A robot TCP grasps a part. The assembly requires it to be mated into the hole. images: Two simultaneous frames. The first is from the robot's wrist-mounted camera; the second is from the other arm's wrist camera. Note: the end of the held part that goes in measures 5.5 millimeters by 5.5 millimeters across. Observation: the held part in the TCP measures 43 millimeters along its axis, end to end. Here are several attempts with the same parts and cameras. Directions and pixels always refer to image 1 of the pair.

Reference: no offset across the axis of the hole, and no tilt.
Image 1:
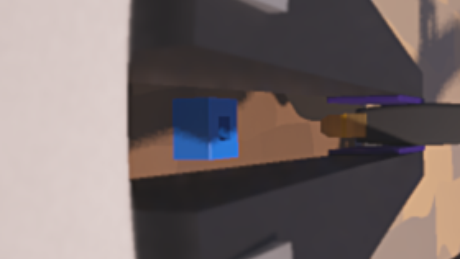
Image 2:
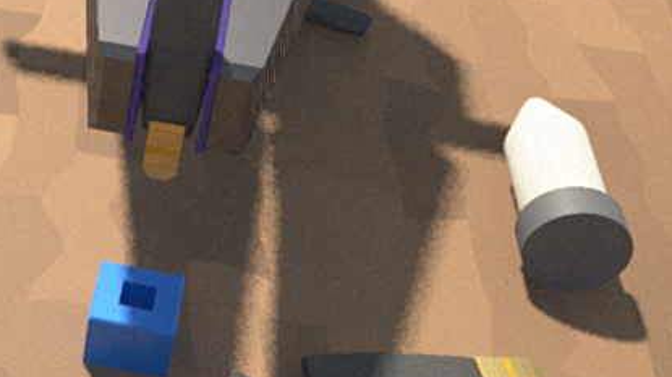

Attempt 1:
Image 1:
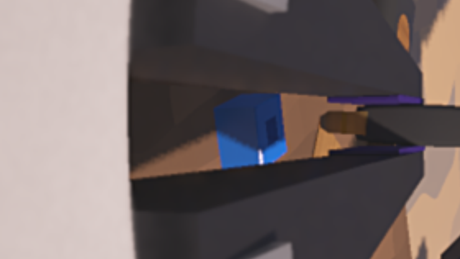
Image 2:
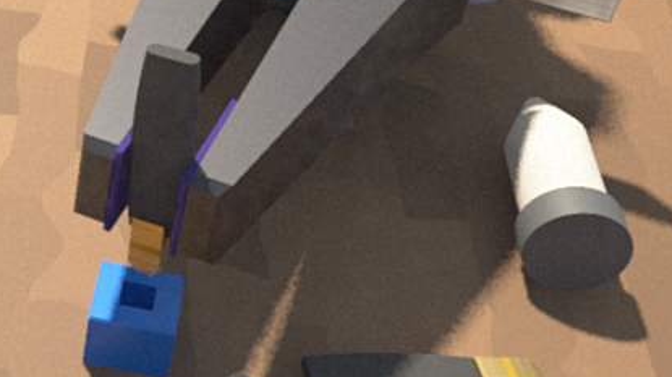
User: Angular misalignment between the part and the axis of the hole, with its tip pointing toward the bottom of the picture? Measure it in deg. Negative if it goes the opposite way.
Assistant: -2

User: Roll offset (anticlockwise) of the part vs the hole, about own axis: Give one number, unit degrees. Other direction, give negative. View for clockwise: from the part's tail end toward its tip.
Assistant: -14

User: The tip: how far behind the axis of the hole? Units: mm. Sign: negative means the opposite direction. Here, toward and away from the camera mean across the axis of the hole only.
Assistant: 4.7

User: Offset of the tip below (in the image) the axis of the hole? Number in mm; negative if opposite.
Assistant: -2.1

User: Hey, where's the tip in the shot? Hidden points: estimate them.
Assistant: (322, 121)
